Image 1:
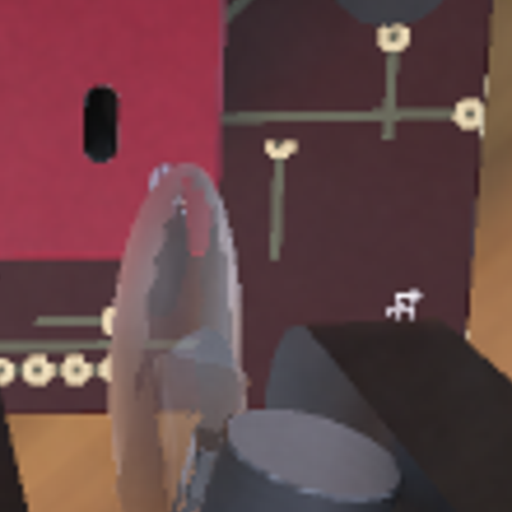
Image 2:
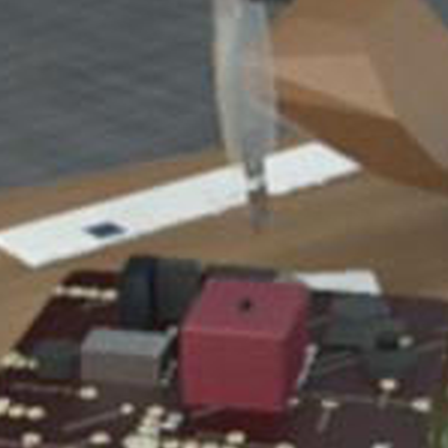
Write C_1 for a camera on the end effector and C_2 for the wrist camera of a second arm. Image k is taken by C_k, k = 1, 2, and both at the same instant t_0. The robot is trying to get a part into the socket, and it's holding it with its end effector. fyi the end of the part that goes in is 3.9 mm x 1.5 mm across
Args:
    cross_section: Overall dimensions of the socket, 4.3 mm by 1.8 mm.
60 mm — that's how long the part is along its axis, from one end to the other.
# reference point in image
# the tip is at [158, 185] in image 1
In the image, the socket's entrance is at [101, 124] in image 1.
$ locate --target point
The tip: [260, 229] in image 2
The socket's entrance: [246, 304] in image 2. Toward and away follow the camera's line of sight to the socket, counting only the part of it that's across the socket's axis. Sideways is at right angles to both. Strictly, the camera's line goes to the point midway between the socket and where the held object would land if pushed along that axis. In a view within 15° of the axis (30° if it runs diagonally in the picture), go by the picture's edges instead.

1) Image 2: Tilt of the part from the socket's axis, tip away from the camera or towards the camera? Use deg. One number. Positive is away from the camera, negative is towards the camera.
2.0

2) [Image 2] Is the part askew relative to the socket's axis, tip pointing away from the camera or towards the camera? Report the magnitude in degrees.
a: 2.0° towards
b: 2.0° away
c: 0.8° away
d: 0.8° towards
b

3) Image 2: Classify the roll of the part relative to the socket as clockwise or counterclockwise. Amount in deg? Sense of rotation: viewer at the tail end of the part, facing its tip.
clockwise, 12.9°

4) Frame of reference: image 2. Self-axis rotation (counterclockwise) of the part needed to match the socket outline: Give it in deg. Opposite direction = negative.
12.9

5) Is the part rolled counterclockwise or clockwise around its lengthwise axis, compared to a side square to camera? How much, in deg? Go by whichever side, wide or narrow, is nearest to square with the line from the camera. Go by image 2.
Can't tell exactly from this view: somewhere between 63.0° clockwise and 18.0° clockwise. A closer look or another angle would help.

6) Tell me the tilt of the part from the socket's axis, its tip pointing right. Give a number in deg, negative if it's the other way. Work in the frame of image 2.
4.9

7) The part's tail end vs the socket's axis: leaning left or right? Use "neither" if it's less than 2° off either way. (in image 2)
left
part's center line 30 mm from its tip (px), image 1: [181, 444]
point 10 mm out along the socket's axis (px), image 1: [117, 174]
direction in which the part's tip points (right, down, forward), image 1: [0.09, -0.39, 0.91]
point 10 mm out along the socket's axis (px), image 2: [245, 232]
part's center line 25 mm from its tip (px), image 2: [241, 40]
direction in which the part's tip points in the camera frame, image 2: [0.06, 0.88, 0.47]
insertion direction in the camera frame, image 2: [-0.02, 0.90, 0.43]
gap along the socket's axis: 10.7 mm
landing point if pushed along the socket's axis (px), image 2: [261, 307]
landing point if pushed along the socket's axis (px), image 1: [138, 130]
